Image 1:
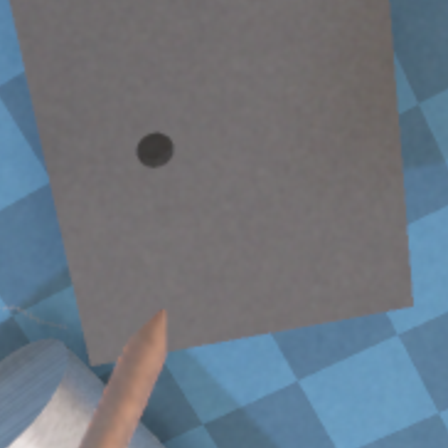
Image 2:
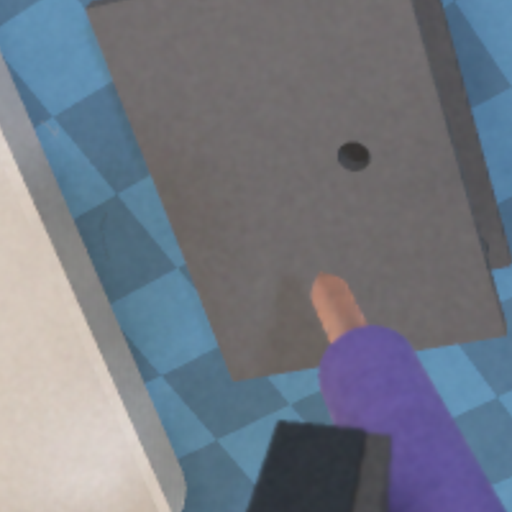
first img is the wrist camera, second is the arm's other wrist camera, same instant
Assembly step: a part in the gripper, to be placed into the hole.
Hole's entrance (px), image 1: (155, 150)
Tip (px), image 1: (163, 311)
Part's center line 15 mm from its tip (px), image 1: (128, 390)
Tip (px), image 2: (320, 274)
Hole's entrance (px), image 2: (353, 156)
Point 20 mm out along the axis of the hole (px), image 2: (337, 219)
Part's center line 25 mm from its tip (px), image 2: (353, 343)
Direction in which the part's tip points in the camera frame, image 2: [-0.22, -0.31, 0.93]
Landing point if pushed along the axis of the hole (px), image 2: (358, 135)
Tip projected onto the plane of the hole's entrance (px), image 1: (147, 175)
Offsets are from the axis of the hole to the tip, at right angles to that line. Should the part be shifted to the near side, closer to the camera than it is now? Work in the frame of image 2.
No
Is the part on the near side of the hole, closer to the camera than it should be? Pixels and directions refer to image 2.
Yes
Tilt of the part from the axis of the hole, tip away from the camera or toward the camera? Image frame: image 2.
Away
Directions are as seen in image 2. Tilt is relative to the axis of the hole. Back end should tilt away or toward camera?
away
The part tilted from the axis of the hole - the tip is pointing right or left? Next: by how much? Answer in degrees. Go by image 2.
Left, 14.1°
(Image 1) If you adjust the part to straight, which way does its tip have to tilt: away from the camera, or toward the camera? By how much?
Away from the camera, 8.7 degrees
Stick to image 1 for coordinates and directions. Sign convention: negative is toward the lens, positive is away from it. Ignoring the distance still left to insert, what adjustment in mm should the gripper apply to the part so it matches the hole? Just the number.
-3.7
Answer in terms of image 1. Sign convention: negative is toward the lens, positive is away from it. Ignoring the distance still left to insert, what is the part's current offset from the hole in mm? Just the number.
3.7
